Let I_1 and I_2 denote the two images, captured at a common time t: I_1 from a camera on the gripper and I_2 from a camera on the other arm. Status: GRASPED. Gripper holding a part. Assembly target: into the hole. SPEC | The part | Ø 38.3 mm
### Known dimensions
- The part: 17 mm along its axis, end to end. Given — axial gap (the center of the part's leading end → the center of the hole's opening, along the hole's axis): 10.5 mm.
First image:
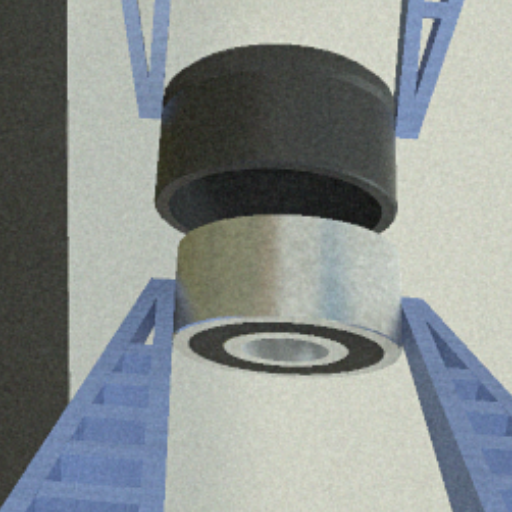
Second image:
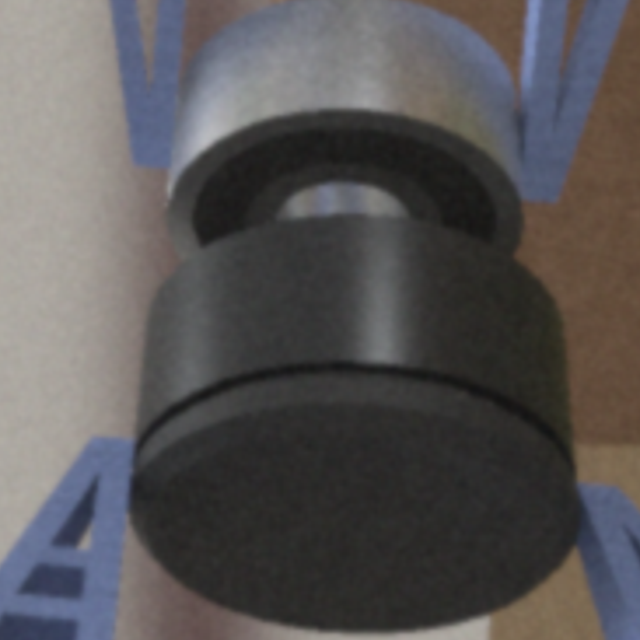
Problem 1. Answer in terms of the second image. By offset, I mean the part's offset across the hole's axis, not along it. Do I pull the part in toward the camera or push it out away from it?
Push it out away from the camera, 6.3 mm.

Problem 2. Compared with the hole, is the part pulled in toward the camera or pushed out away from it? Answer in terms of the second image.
Pulled in
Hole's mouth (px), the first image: (274, 212)
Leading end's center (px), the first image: (287, 256)
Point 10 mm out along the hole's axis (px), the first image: (272, 264)
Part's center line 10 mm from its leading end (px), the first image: (285, 312)
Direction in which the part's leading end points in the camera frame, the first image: [0.08, -0.88, 0.46]
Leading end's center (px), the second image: (343, 226)
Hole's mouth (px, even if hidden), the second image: (352, 340)
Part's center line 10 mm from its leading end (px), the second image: (343, 155)
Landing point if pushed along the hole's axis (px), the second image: (342, 305)
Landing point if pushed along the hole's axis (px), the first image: (288, 200)
